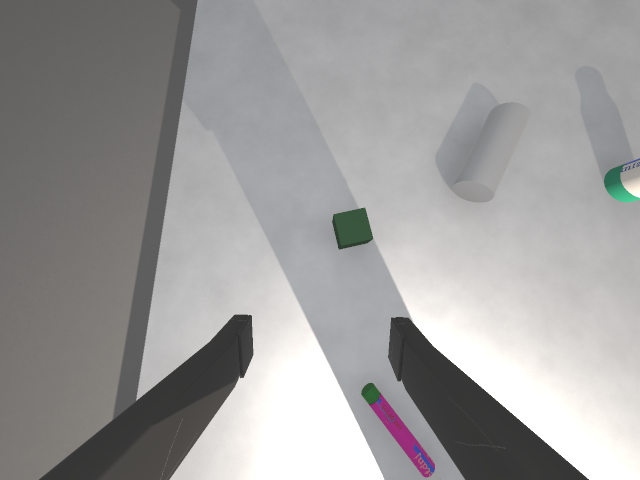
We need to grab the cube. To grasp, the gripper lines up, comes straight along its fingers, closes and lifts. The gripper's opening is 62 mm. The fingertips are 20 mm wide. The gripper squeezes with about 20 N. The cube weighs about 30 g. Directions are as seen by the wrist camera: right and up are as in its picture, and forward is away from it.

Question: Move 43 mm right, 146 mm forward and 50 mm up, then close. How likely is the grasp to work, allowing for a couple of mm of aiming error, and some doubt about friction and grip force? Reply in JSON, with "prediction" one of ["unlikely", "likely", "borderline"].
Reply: {"prediction": "likely"}

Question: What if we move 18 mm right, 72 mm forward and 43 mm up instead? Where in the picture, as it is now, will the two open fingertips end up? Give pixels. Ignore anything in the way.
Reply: (303, 239) and (386, 241)

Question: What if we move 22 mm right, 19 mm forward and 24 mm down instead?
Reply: (303, 365) and (420, 367)
